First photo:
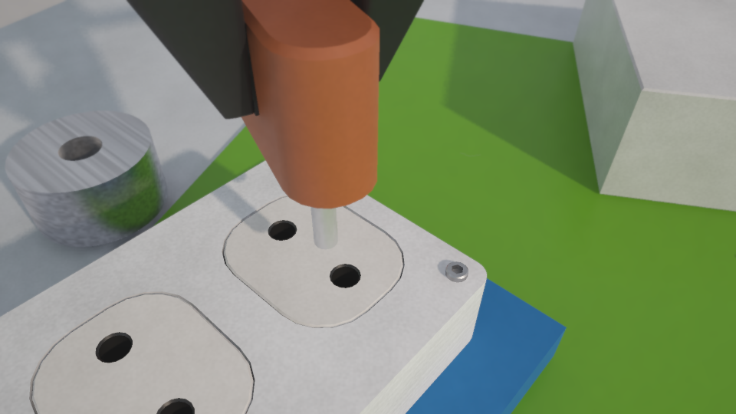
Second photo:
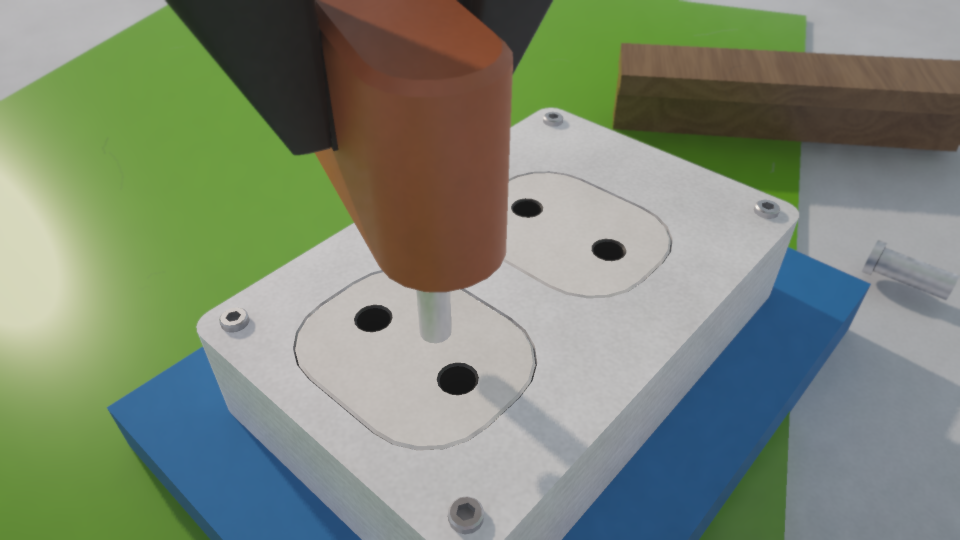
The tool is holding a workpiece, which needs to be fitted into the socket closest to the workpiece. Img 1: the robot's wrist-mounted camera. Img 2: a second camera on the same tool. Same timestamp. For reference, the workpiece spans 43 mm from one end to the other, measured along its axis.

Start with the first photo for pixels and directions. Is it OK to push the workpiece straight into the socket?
No. Roll the workpiece 22 degrees counterclockwise, as seen from its tail end. Then push it straight in.
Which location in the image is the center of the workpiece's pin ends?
[307, 210]
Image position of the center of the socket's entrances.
[312, 252]
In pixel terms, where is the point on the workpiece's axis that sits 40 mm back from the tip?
[286, 7]
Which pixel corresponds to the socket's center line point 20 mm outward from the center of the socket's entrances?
[306, 179]
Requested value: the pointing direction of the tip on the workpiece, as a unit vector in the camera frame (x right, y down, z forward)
[0.00, 0.74, 0.68]
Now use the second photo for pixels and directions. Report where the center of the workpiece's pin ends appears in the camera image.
[409, 290]
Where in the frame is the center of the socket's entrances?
[413, 347]
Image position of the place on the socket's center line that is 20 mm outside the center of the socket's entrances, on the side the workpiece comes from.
[403, 249]
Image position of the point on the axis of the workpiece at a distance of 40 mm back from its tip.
[385, 22]
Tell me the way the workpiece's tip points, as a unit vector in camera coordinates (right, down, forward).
[0.00, 0.74, 0.68]
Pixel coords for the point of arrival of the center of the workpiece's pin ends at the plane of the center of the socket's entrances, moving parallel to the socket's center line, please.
[415, 346]
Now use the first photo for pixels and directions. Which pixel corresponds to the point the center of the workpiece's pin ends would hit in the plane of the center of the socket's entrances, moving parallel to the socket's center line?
[311, 252]
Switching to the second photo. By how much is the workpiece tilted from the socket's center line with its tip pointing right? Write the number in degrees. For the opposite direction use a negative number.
0
